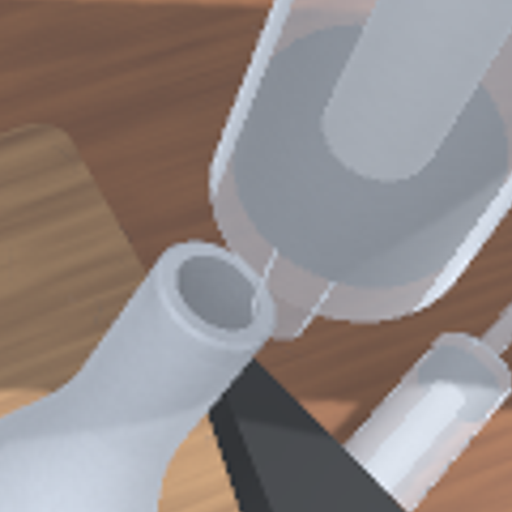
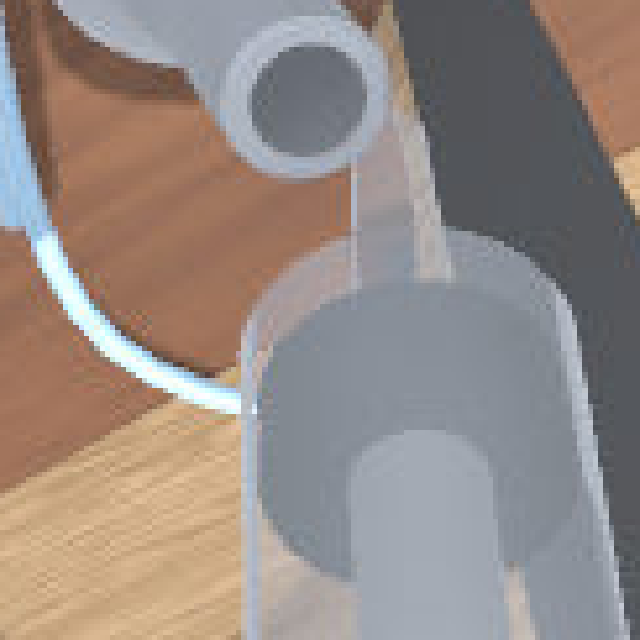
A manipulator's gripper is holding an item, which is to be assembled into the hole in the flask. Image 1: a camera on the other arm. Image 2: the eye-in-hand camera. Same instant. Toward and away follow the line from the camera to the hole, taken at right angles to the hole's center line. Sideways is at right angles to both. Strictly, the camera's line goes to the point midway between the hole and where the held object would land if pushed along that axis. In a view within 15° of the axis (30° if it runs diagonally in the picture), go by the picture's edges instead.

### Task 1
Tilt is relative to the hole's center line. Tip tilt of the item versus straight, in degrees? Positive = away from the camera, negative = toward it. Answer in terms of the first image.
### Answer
+19°
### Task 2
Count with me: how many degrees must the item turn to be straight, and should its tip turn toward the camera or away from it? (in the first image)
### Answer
19 degrees, toward the camera.
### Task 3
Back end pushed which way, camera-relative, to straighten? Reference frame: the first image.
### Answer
Away from the camera.
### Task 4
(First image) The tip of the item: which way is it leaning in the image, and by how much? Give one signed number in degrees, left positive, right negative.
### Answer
-5°
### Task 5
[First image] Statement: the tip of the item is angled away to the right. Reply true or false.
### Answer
true
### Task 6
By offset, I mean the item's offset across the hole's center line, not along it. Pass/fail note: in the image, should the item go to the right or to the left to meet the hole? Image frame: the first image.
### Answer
To the left
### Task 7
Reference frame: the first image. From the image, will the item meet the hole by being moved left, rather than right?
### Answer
Yes
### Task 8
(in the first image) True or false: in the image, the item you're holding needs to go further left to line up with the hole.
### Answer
True
